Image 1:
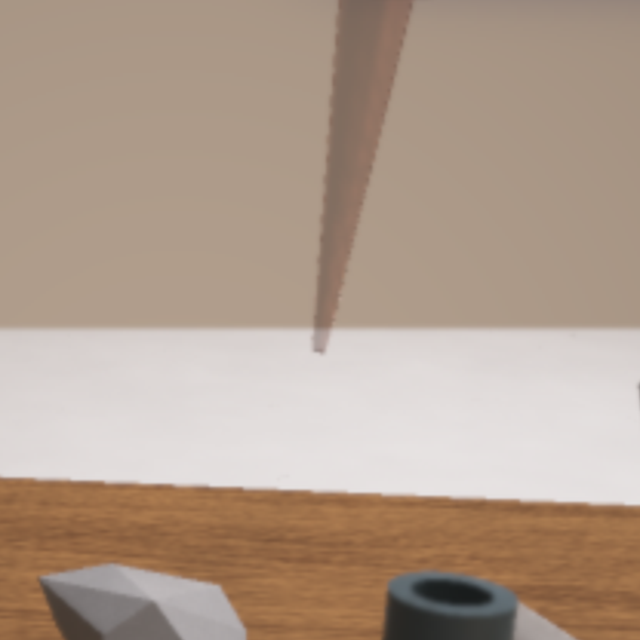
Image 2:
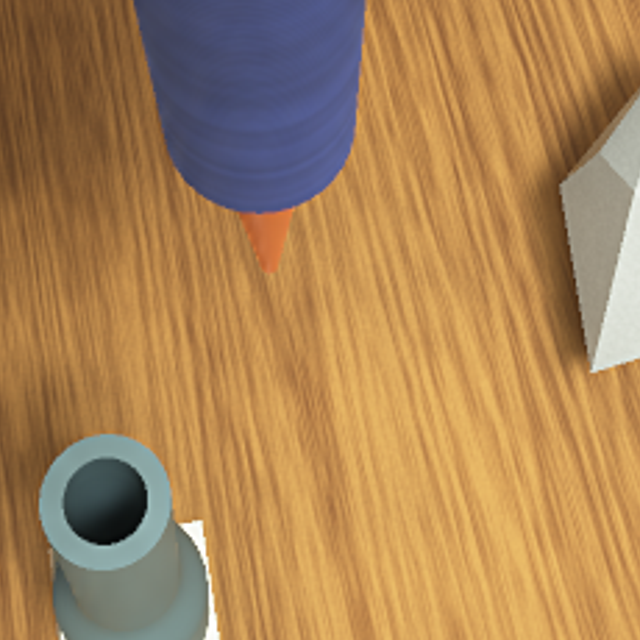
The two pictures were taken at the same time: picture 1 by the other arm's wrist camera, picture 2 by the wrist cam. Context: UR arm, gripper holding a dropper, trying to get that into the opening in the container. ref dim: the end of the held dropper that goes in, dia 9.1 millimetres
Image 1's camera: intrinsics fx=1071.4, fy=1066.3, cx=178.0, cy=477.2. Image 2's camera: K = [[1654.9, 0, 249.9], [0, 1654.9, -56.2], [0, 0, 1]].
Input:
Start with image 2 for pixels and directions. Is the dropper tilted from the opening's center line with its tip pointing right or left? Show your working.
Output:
Tip at x=269, y=265
50 mm back along its center line: x=258, y=103
If it were straight, that would be at x=284, y=56
The difference has a component of 26.3 px left
At about 12.36 px/mm, that's 26.3 / 12.36 = 2.1 mm
Its back end leans asin(2.1 / 50) = 2° that way, so its tip points right
=> Right

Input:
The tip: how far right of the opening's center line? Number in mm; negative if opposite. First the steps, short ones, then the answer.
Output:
Tip at x=269, y=265, opening at x=105, y=500
Gap along the axis ≈ 25.4 mm
Pushed straight in, it lands at x=264, y=336
Its miss has a component of 155.9 px right
Scale that way ≈ 8.5 px/mm
Offset = 155.9 / 8.5 = 18.3 mm
=> 18.3

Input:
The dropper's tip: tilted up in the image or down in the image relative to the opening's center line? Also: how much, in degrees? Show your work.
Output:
Tip at x=269, y=265
50 mm back along its center line: x=258, y=103
If it were straight, that would be at x=284, y=56
The difference has a component of 46.0 px down in the image
At about 11.16 px/mm, that's 46.0 / 11.16 = 4.1 mm
Its back end leans asin(4.1 / 50) = 5° that way, so its tip points up in the image
=> 5° up

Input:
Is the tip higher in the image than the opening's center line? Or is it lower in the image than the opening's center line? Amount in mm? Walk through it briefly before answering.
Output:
Tip at x=269, y=265, opening at x=105, y=500
Gap along the axis ≈ 25.4 mm
Pushed straight in, it lands at x=264, y=336
Its miss has a component of 164.4 px up in the image
Scale that way ≈ 8.55 px/mm
Offset = 164.4 / 8.55 = 19.2 mm
=> 19.2 mm higher
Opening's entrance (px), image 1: x=452, y=592
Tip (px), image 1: x=318, y=351
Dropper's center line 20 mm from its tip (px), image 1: x=343, y=198
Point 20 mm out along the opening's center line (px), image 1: x=471, y=428
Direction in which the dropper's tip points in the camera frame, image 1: [-0.12, 0.95, 0.29]
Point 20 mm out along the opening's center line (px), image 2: x=93, y=459
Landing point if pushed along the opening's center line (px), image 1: x=304, y=533

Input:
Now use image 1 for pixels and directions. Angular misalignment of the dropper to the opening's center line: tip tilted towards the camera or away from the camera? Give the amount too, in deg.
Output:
2° away

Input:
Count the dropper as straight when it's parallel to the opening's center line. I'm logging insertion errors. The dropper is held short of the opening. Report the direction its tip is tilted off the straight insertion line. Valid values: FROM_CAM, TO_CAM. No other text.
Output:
FROM_CAM
